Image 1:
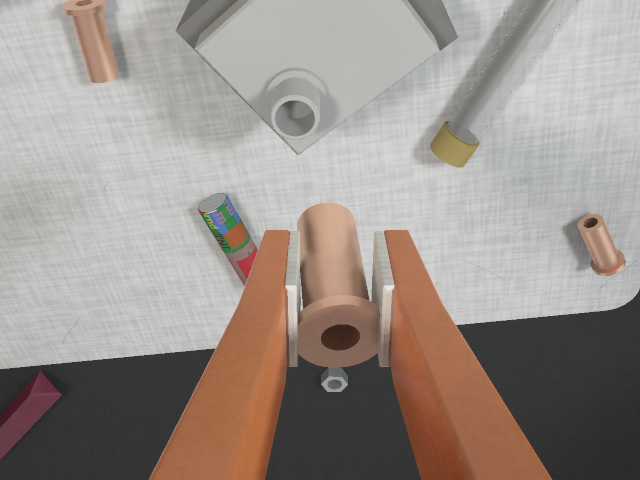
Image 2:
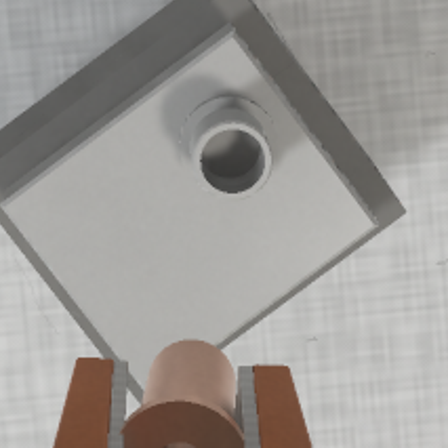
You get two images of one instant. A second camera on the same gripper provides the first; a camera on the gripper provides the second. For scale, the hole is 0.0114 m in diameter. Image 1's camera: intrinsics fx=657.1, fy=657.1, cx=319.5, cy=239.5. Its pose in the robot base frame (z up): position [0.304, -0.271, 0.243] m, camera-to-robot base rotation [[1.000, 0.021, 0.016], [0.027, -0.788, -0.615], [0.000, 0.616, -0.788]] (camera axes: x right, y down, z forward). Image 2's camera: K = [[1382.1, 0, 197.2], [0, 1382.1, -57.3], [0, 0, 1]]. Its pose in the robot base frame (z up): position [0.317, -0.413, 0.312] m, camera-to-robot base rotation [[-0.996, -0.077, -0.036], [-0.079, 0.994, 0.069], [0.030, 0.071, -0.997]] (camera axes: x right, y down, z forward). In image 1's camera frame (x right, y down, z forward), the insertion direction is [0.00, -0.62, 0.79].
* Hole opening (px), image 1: (294,118)
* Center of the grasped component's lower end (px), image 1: (326,225)
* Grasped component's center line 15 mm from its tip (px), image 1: (333,280)
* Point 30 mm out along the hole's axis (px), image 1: (291,175)
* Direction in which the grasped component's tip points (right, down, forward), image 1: [-0.07, -0.65, 0.75]
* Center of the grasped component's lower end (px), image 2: (191,383)
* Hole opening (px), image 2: (232,161)
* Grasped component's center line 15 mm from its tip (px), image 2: (185,427)
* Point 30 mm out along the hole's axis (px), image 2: (243,206)
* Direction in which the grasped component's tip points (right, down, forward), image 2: [0.04, -0.02, 1.00]
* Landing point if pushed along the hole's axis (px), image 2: (181,232)
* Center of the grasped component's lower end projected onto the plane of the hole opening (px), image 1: (324,75)
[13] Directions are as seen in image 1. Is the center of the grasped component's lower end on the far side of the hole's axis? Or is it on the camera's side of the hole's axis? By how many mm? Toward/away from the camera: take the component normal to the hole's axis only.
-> 13 mm to the camera's side
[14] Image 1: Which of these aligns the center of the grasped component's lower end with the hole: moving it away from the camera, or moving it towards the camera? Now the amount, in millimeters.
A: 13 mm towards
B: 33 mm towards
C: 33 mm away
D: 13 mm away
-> D
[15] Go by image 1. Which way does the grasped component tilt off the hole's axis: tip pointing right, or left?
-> Left
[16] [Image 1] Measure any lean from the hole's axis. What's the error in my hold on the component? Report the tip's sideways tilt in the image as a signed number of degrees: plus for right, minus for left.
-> -4°
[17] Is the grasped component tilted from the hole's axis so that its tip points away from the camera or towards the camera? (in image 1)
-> Towards
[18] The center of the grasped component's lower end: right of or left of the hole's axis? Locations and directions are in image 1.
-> Right
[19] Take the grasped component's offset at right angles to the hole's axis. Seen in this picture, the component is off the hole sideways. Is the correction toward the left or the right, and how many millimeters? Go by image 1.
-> Toward the left, 8 mm
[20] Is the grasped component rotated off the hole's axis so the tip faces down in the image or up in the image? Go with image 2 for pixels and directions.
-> Down
